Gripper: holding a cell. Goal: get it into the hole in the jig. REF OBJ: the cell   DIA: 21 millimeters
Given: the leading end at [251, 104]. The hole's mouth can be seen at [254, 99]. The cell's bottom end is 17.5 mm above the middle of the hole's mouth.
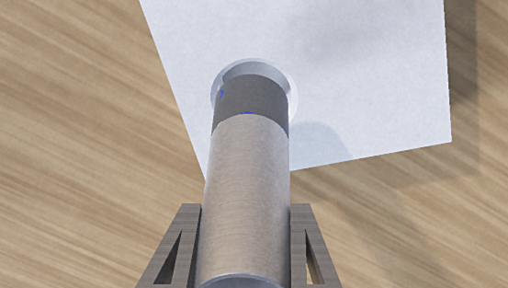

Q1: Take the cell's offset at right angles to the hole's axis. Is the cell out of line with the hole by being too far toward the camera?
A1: Yes
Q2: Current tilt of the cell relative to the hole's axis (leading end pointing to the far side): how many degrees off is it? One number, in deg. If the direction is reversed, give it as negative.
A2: -7
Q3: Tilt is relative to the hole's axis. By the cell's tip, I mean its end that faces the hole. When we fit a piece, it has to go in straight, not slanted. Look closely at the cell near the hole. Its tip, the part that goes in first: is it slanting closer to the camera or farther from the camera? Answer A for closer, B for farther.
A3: A
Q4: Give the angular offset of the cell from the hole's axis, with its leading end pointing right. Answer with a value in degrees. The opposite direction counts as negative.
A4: -1
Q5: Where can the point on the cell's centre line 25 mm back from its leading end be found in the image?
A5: [248, 162]
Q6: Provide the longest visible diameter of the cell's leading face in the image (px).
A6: 73 px
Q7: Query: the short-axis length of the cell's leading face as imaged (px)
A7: 60 px
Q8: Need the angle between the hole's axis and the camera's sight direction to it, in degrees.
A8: 28°
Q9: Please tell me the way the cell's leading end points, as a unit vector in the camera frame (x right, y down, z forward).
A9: [-0.01, -0.73, 0.69]
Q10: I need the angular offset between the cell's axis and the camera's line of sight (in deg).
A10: 36°
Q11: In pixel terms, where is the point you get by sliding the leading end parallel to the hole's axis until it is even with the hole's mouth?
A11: [254, 77]
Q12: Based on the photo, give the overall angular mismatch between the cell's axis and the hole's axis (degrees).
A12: 7°
